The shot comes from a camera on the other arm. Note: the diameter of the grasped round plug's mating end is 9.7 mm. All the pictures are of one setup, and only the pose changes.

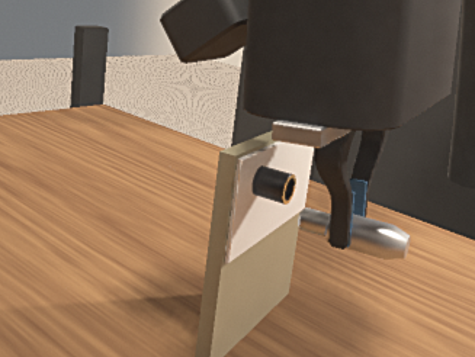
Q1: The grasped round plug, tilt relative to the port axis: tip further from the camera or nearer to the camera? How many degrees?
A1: nearer, 1°
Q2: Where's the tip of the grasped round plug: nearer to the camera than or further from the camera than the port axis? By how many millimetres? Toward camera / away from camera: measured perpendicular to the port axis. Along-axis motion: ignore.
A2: nearer, 1.9 mm
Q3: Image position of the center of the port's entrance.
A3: [289, 189]
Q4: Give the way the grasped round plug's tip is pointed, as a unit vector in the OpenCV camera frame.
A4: [-0.88, -0.18, 0.44]

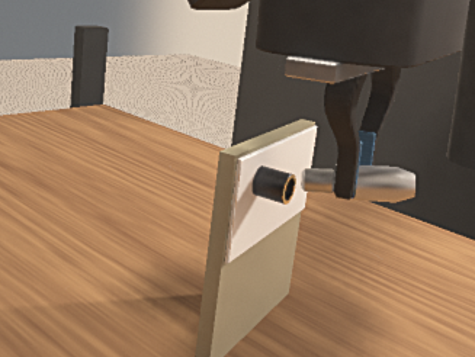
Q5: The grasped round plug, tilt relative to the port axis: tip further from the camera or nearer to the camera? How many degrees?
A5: nearer, 16°
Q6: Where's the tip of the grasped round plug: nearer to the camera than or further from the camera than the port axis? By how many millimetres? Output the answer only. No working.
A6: nearer, 11.5 mm
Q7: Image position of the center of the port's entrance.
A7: [289, 189]
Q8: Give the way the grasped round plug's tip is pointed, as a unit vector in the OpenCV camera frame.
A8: [-0.98, -0.03, 0.18]

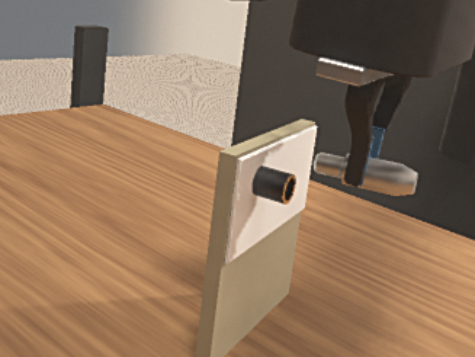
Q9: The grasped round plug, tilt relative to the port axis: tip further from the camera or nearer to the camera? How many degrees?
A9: nearer, 4°
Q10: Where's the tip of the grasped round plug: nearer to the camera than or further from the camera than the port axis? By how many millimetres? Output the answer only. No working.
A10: further, 17.7 mm
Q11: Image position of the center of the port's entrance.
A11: [289, 189]
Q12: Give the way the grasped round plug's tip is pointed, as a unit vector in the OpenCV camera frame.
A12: [-0.90, -0.18, 0.40]
